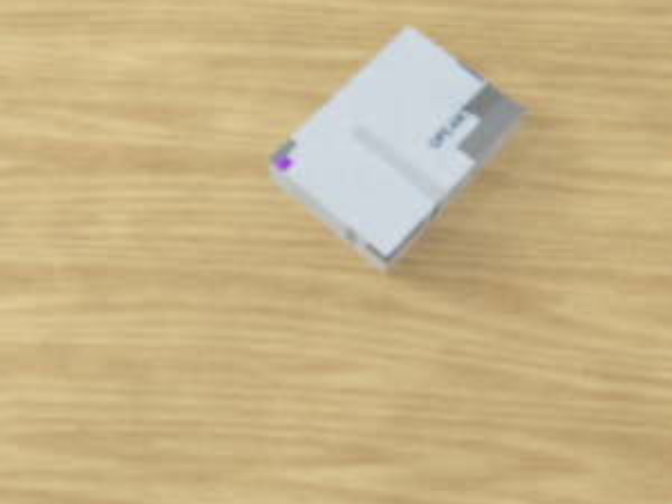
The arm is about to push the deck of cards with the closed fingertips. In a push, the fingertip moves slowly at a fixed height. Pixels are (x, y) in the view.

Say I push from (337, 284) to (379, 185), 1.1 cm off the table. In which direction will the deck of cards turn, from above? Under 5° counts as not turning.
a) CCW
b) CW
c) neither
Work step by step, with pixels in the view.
In the view, it goes mostly up.
The center of mass is at (397, 144).
The push's line passes through the center of mass.
Pushing up, through the center of mass, slides it with almost no turn.
Answer: c
